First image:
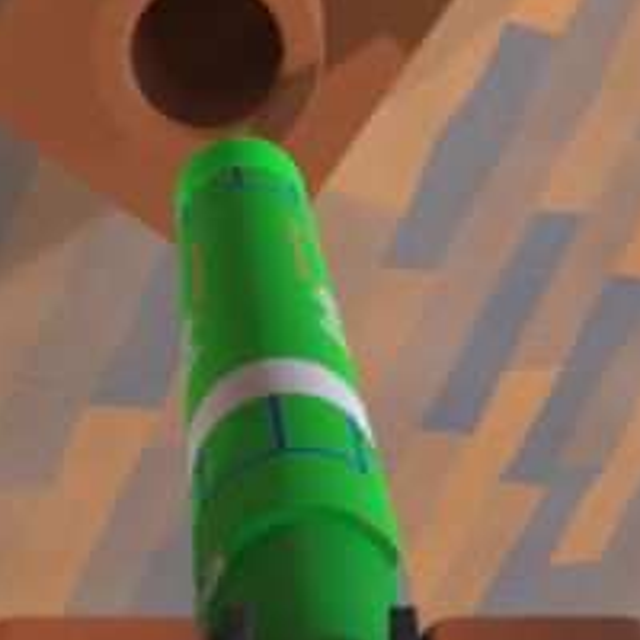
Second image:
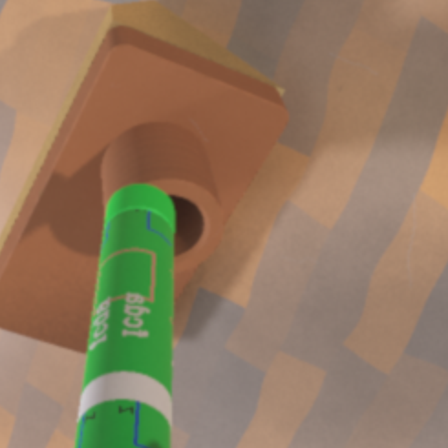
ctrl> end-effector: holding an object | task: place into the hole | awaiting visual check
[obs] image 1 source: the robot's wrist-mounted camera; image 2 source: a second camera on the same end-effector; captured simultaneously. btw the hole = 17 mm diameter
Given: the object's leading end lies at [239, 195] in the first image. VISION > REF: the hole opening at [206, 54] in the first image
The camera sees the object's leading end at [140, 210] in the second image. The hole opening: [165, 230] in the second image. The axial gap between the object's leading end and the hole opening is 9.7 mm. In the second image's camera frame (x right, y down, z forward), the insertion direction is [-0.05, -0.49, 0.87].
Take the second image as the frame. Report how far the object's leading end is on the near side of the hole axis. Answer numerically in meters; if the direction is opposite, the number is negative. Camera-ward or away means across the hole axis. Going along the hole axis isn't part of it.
+0.013

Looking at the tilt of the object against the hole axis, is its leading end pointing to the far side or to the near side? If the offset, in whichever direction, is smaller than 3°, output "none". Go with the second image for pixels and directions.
Far side

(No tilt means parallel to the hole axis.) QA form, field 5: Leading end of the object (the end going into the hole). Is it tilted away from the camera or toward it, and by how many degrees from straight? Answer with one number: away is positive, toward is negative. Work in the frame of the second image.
4°

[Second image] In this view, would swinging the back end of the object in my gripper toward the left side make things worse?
Yes

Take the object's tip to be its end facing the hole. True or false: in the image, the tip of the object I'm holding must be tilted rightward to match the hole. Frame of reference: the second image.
False
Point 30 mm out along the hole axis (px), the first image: [185, 110]
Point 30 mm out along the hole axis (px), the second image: [181, 324]
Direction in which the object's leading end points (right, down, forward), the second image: [0.07, -0.44, 0.90]
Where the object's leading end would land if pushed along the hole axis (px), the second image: [137, 183]
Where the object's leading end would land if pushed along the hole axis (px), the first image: [243, 173]

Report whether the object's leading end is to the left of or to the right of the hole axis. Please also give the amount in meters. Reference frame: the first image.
Right, 0.004 m

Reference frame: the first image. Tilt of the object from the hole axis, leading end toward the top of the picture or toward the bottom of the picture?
Up

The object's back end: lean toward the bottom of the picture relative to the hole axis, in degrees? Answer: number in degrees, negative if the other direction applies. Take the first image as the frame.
+5
